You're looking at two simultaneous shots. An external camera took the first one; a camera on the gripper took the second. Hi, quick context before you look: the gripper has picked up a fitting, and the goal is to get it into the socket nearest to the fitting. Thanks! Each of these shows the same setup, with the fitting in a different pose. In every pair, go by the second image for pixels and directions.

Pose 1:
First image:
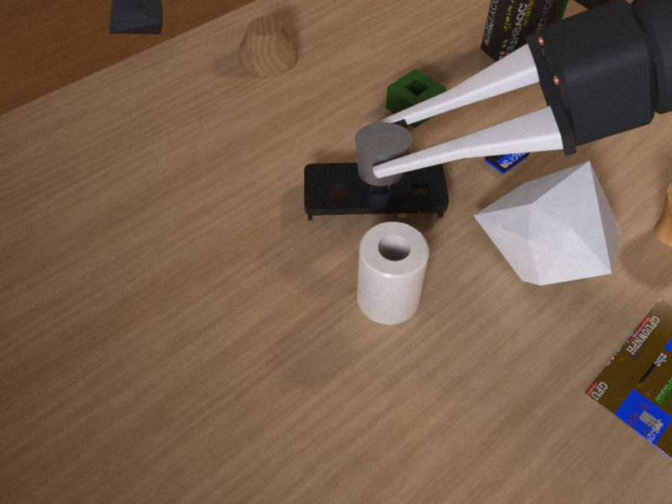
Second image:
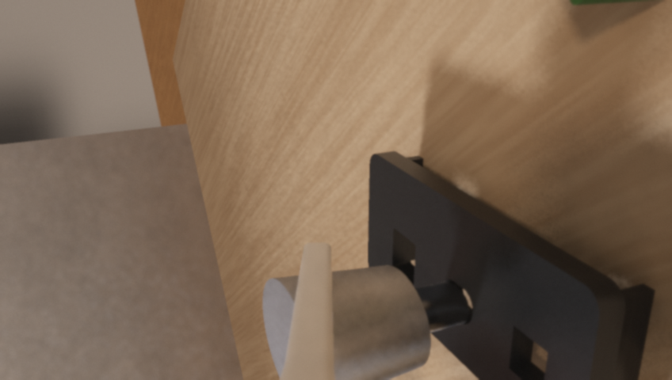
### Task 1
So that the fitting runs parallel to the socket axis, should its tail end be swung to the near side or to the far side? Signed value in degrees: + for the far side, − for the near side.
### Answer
0

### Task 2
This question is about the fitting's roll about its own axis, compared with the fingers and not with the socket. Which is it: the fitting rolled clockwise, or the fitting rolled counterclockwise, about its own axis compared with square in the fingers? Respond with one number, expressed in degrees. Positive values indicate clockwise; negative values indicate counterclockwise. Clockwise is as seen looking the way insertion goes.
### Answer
0

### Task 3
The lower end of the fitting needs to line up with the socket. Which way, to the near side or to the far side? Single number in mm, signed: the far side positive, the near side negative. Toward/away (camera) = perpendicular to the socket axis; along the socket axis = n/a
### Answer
0.0

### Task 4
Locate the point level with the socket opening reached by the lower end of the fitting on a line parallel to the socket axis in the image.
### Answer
[457, 301]

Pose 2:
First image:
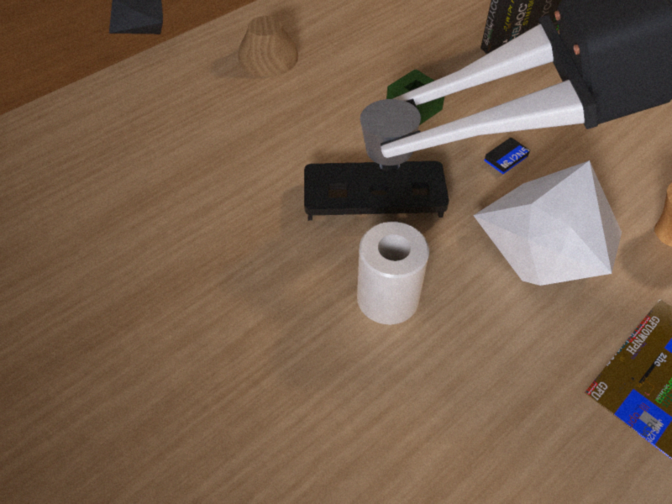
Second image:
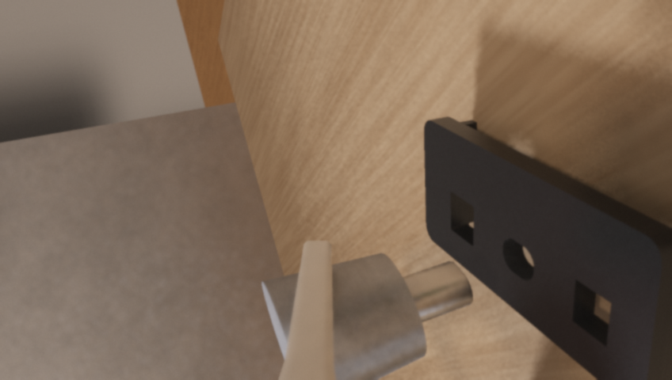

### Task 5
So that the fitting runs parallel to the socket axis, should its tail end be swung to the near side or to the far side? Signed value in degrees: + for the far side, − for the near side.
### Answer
-8

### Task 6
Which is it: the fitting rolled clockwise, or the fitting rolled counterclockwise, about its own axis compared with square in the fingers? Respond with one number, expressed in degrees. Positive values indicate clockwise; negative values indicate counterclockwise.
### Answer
6

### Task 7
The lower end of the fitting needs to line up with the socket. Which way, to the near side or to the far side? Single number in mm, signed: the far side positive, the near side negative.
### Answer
5.8

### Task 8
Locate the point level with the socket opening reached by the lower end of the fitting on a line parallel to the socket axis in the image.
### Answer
[531, 262]

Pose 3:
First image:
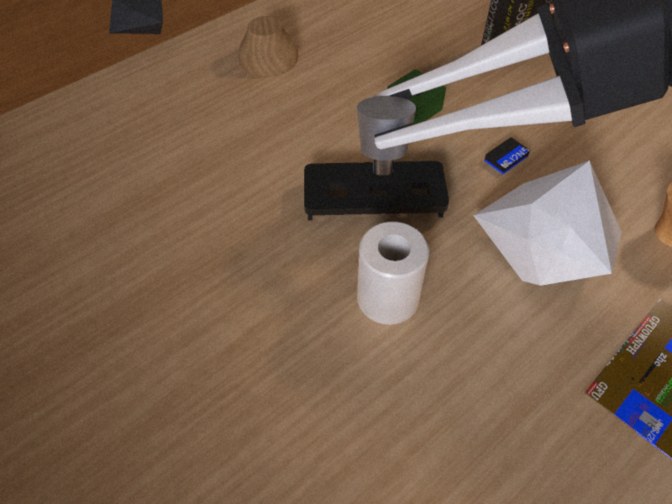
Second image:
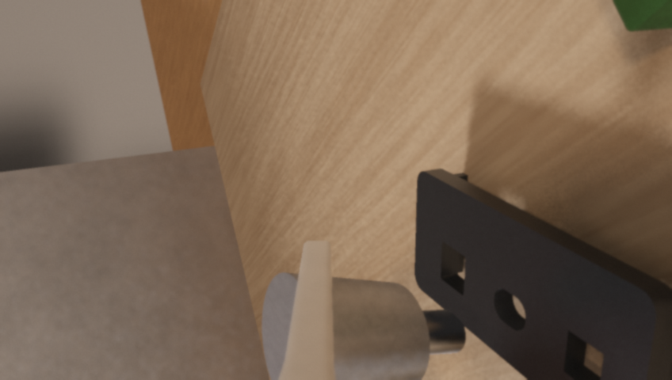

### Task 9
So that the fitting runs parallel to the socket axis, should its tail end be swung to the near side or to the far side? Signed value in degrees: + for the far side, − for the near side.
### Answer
7

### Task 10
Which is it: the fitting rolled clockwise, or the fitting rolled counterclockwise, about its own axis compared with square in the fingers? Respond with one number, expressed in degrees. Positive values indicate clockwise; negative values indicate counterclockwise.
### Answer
0

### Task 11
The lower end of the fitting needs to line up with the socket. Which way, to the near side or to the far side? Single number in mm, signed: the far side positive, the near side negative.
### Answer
0.2

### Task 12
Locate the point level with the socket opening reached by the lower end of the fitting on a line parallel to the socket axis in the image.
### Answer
[511, 315]
